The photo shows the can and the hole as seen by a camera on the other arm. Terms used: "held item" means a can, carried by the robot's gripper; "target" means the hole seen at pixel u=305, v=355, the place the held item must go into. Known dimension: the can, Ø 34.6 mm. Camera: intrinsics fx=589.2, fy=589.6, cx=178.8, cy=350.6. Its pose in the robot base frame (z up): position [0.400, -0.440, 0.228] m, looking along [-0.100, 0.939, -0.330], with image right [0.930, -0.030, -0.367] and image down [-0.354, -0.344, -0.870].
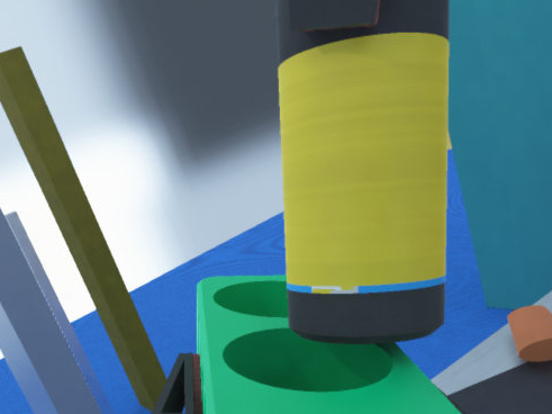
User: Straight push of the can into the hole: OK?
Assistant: Not yet. Tilt the can's tail end 6° to the right and 9° nearer to the camera, pivoting on its leading end. Move the can 0.0124 m to the left and 0.0112 m nearer to the camera. Then slide it straight in.

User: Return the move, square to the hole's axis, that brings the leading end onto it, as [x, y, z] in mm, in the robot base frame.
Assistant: [-14.3, -7.1, 5.1]

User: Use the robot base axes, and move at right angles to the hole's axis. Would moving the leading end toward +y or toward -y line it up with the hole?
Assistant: -y

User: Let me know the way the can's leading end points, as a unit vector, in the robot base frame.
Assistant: [-0.29, -0.15, -0.94]

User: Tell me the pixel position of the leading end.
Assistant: (363, 330)

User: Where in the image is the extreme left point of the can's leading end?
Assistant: (297, 332)

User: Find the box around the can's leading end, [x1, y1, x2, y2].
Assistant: [297, 319, 434, 344]

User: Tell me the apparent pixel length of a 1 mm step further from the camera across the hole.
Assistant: 1.7

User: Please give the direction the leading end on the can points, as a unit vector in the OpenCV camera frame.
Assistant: [0.08, 0.98, 0.20]

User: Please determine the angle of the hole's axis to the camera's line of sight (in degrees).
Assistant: 68°

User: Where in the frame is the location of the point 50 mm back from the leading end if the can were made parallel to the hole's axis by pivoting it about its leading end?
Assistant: (388, 99)
